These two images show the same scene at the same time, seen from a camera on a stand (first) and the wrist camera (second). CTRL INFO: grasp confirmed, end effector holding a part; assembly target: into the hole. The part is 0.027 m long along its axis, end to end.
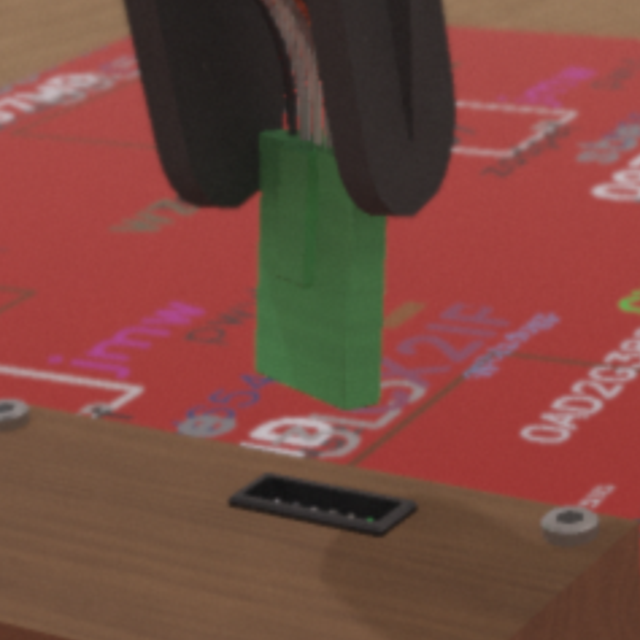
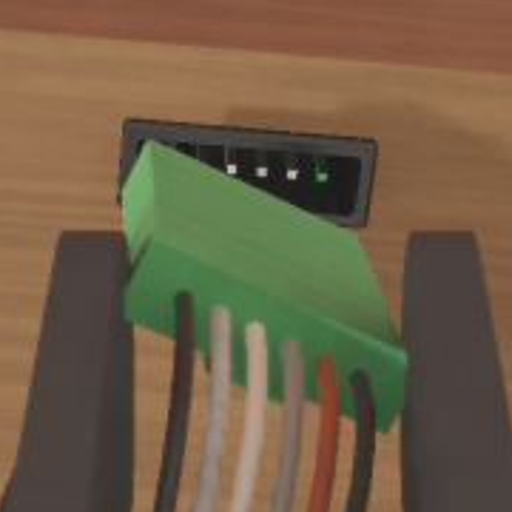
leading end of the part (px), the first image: (315, 388)
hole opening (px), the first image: (321, 498)
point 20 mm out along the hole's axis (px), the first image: (306, 330)
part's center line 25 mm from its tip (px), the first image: (323, 167)
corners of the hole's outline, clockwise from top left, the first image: (240, 494), (268, 475), (403, 502), (377, 522)
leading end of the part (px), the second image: (240, 215)
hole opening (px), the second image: (247, 178)
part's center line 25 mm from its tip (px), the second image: (269, 325)
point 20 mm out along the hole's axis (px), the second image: (255, 289)
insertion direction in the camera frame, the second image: [-0.04, -0.48, 0.88]
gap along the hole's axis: 12.1 mm
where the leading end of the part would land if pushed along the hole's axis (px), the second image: (237, 152)
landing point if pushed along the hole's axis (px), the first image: (324, 489)

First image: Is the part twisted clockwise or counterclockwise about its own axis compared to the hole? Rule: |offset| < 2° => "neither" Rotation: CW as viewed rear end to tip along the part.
clockwise

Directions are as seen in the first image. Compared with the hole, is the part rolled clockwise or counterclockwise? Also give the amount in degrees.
clockwise, 21°

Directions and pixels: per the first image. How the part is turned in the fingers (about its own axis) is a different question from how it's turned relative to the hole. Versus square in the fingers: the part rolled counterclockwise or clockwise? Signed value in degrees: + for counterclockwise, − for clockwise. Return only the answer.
-27

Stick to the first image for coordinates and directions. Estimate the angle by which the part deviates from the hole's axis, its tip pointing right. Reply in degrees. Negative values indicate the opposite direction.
-7

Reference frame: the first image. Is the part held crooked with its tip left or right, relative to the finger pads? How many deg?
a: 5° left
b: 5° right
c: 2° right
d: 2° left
a

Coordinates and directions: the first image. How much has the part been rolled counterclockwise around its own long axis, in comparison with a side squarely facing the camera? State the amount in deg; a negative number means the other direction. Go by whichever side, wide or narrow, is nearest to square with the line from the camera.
34

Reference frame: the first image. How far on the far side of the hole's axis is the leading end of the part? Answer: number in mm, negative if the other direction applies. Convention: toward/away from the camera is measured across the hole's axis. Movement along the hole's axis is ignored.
2.4

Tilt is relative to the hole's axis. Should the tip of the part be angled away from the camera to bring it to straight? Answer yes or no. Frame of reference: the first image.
yes

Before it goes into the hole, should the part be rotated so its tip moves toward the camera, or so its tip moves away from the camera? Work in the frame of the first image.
It should be rotated so its tip moves away from the camera.
